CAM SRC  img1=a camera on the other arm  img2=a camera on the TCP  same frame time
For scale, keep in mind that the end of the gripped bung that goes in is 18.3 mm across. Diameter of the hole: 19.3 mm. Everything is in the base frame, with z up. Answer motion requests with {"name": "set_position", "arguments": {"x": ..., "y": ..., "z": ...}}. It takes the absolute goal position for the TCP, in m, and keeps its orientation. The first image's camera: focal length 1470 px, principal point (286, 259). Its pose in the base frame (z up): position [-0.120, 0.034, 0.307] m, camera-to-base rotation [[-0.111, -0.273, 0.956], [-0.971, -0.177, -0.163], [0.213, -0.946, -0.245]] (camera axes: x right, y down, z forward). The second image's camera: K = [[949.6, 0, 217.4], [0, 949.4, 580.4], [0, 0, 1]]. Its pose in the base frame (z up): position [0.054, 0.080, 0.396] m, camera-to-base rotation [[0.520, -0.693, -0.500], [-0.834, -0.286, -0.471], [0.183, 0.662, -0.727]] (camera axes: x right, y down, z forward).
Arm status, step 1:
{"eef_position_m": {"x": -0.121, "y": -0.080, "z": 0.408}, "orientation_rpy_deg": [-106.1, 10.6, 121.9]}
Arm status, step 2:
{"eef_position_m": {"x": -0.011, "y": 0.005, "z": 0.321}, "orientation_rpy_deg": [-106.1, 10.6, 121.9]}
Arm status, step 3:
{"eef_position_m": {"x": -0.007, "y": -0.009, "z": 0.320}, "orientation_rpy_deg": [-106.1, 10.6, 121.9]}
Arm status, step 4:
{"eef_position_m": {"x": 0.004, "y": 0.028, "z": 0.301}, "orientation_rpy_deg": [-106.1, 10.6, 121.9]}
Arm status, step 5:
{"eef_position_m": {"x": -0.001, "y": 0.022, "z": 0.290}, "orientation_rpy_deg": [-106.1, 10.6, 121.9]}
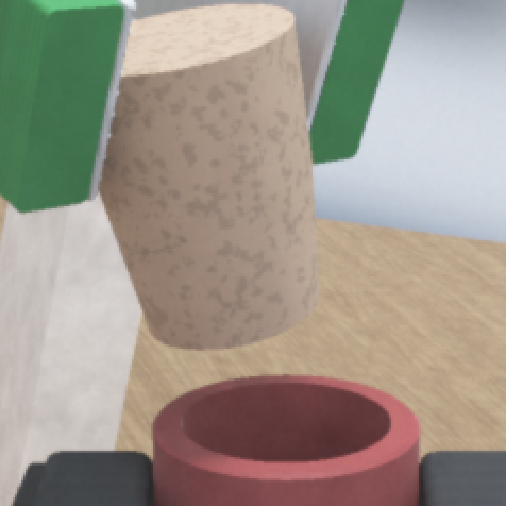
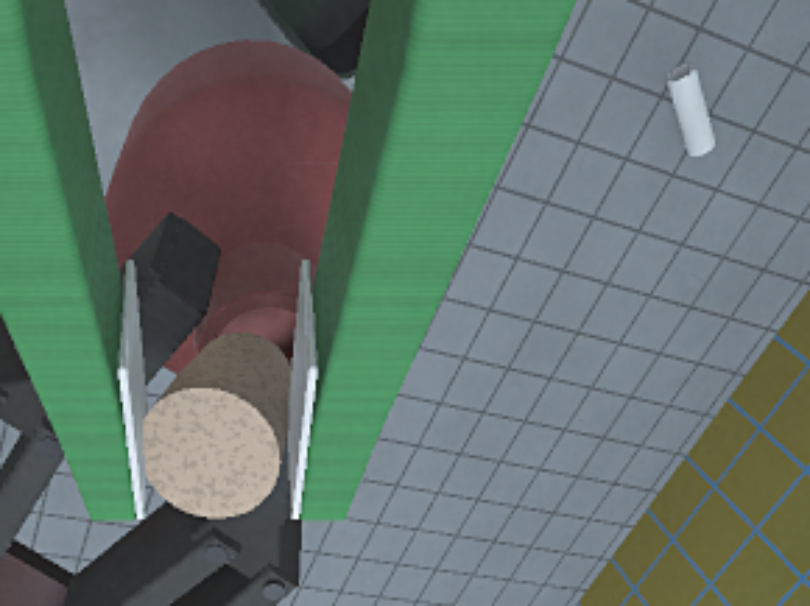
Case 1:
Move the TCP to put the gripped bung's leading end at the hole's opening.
{"name": "set_position", "arguments": {"x": -0.001, "y": 0.015, "z": 0.280}}
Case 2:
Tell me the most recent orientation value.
[-106.1, 10.6, 121.9]
